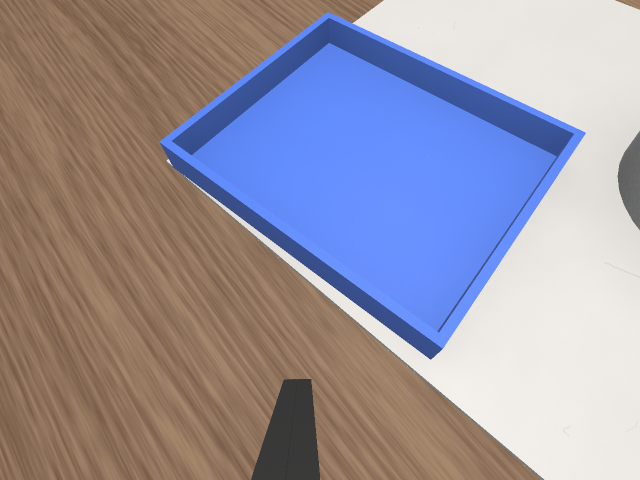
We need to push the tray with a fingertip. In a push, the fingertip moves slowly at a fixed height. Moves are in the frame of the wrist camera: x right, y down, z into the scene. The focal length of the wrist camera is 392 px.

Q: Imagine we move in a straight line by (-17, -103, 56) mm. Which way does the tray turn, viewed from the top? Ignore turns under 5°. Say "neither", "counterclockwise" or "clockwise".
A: clockwise

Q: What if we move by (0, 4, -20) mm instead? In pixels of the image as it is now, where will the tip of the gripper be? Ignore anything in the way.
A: (294, 423)

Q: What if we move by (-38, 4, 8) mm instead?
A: (198, 389)

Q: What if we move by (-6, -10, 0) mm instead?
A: (279, 359)

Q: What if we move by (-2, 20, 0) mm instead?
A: (293, 444)
